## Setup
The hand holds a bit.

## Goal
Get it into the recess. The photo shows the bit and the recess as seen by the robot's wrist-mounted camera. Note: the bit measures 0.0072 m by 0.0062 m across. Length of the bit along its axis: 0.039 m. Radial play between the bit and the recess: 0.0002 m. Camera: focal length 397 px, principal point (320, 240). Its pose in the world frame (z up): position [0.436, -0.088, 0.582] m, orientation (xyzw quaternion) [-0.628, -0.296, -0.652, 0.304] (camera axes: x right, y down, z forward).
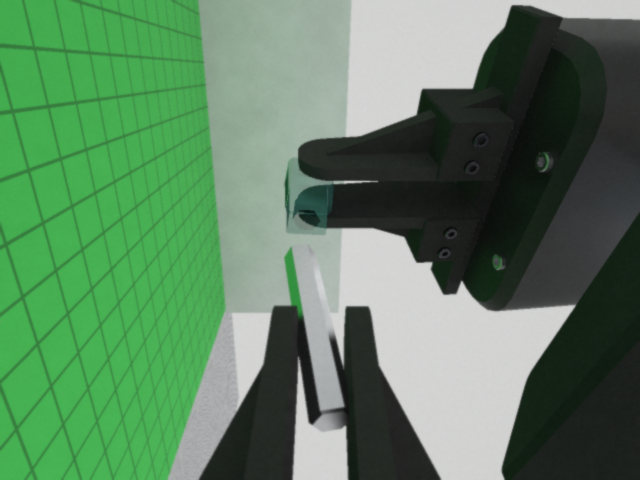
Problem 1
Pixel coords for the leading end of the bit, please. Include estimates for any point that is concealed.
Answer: (299, 254)

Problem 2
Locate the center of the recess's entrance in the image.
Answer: (306, 220)

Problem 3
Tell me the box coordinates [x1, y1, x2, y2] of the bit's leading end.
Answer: [286, 244, 312, 263]

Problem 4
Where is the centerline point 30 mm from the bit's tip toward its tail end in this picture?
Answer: (322, 369)

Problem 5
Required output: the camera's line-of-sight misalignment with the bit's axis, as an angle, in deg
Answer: 41 degrees

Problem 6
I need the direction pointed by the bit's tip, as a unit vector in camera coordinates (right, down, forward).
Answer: [-0.17, -0.62, 0.77]

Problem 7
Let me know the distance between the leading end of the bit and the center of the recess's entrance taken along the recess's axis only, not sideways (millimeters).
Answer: 17.1 mm

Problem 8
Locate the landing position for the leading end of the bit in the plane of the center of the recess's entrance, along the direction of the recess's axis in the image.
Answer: (304, 210)

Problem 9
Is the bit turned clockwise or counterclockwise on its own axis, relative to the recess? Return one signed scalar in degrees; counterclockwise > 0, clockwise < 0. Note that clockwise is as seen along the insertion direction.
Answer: 3

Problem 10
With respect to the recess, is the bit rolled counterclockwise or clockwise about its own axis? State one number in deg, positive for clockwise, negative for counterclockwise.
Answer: -3

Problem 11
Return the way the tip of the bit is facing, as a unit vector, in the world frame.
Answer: [0.02, 0.99, -0.14]

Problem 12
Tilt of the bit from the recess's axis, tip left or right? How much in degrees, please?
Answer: Left, 11 degrees

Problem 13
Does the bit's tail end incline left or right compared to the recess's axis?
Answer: Right

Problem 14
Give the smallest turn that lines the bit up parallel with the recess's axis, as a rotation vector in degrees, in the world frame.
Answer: [11, 0, 1]

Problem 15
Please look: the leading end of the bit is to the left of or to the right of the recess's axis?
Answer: Left

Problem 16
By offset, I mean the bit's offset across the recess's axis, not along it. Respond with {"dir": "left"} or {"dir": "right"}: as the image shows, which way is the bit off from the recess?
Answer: {"dir": "left"}

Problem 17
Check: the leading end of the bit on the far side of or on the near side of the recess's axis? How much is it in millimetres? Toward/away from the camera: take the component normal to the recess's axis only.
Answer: Near side, 3.1 mm

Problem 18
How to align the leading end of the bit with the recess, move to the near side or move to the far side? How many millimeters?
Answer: Far side, 3.1 mm

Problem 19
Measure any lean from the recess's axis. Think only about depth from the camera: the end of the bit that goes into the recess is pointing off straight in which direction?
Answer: Away from the camera

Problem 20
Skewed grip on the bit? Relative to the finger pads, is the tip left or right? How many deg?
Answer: Left, 10 degrees
